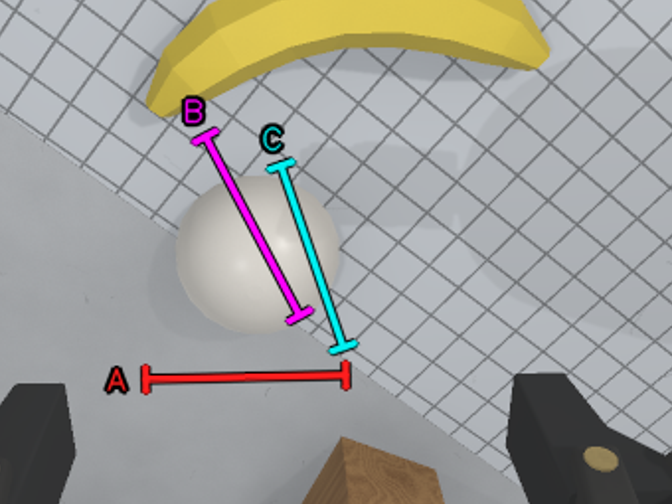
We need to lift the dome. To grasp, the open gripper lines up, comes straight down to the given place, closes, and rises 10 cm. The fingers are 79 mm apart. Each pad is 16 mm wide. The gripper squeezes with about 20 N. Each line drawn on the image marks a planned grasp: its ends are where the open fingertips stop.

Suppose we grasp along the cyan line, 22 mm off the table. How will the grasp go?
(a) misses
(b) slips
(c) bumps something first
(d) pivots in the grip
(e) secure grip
b
